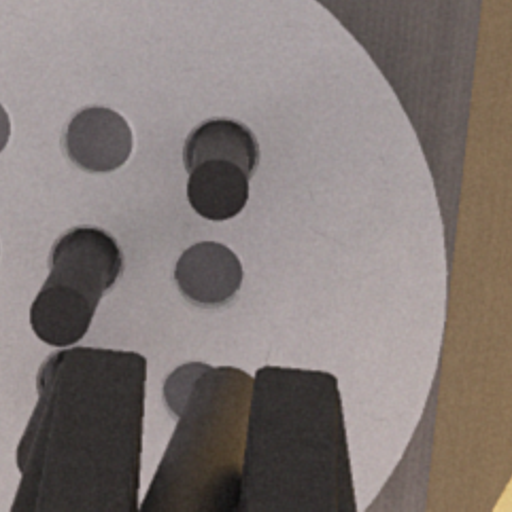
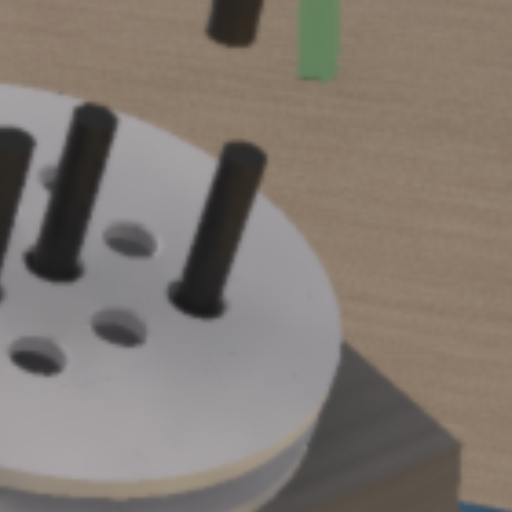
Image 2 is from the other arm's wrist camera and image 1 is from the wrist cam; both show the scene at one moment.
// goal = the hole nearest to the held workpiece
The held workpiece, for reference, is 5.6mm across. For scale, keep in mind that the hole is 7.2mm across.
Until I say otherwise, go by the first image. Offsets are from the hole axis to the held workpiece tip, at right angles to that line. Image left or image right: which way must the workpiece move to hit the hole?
Image left

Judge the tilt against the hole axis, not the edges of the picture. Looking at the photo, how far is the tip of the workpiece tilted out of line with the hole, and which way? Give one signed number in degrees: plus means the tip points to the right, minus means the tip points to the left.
6°

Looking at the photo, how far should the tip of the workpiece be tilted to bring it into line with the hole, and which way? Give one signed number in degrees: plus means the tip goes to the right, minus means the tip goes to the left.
-6°

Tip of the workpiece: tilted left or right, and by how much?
Right by 6°
